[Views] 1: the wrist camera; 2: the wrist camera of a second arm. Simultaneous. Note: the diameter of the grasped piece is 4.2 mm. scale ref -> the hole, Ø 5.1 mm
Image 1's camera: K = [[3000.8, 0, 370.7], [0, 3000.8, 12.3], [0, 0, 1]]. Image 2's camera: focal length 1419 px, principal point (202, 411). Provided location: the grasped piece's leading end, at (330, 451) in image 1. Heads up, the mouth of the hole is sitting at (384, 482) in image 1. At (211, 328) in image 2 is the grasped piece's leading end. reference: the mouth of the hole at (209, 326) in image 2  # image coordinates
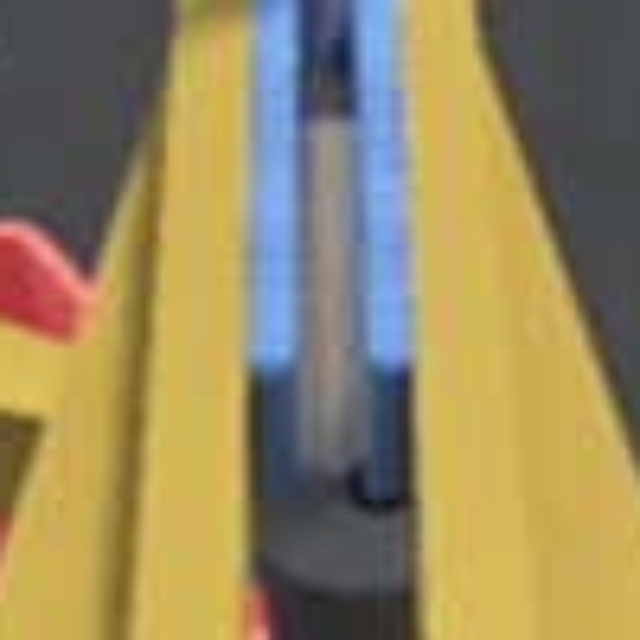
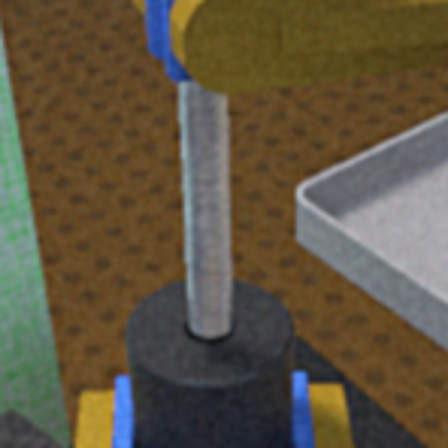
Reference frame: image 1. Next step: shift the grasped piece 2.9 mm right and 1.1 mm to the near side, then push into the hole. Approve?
No. Tilt the grasped piece's back end 6 degrees left and 2 degrees to the far side, pivoting on its leading end. Then make that move, and slide it straight in.

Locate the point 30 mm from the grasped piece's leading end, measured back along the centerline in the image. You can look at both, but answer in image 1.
(325, 60)

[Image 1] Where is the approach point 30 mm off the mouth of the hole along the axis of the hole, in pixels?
(326, 89)

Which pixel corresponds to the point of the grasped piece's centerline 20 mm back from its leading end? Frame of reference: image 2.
(205, 143)

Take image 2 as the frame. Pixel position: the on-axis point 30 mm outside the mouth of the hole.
(201, 59)

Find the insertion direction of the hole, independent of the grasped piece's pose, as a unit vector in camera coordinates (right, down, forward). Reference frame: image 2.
[0.03, 0.73, 0.68]

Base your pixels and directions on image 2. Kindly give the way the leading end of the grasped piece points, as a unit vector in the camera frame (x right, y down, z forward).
[0.03, 0.80, 0.60]

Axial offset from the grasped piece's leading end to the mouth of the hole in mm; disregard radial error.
2.2 mm

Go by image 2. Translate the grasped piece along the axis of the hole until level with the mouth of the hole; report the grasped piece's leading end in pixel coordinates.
(211, 346)

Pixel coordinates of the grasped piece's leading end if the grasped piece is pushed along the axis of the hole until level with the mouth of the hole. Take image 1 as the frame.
(335, 477)
